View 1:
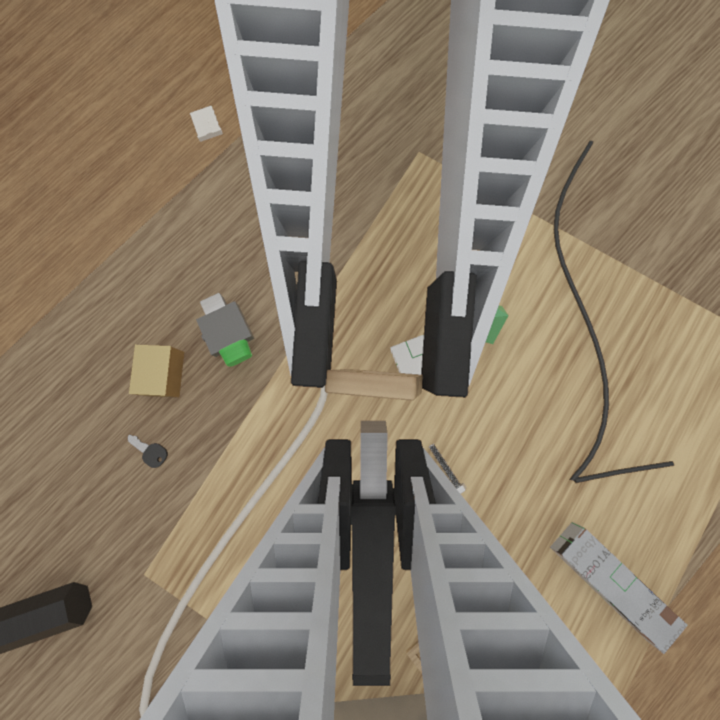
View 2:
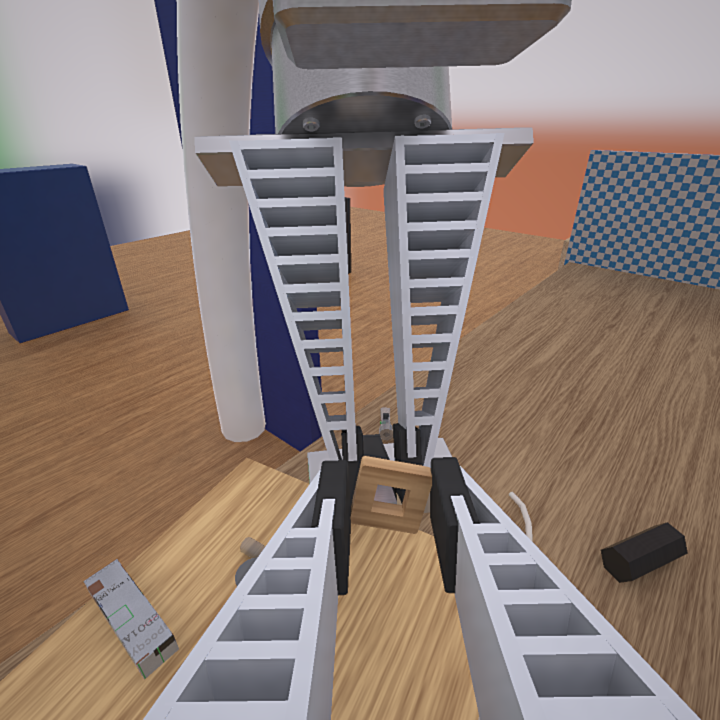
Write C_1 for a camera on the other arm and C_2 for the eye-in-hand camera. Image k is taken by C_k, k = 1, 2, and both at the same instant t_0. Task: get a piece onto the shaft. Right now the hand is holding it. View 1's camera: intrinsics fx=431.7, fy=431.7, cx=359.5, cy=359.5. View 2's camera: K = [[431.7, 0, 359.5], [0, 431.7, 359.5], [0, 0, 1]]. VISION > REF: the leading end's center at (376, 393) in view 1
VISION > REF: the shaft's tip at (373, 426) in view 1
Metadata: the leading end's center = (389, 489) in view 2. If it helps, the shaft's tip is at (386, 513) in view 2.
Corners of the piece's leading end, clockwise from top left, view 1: (323, 392), (345, 387), (421, 394), (414, 401)
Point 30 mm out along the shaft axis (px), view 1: (375, 311)
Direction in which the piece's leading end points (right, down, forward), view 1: [-0.07, 1.00, 0.01]
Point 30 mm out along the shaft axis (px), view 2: (399, 563)
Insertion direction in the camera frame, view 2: [-0.04, -0.04, 1.00]
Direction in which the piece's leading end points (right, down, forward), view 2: [0.01, -0.35, 0.94]
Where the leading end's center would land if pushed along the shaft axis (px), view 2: (384, 473)
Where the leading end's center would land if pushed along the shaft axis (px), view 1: (375, 451)

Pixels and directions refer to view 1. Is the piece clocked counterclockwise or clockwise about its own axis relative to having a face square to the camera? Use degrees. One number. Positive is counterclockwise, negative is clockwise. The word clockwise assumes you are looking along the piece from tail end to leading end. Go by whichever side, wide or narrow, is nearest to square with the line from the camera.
-10

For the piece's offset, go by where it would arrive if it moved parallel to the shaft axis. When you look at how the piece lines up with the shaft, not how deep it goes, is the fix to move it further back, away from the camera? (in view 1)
Yes

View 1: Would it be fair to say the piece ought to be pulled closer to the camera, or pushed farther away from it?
pushed

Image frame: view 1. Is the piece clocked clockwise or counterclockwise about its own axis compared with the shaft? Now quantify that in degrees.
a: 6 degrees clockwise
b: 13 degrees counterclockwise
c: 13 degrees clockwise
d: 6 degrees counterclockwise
c

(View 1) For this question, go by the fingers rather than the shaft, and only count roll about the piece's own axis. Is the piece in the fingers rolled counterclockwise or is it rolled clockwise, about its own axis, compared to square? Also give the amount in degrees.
13 degrees clockwise

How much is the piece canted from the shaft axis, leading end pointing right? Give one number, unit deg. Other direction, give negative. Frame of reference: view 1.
-3

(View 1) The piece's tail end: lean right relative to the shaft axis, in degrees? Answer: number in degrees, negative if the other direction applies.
+3

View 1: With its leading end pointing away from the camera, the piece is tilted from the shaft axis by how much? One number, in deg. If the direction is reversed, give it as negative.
-18

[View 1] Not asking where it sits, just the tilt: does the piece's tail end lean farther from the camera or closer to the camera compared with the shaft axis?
Farther

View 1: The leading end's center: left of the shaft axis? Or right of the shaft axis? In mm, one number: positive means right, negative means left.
+0.5

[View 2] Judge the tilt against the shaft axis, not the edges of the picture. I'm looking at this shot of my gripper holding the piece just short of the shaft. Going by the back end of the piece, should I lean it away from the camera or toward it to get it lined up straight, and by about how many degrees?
Toward the camera, 17°
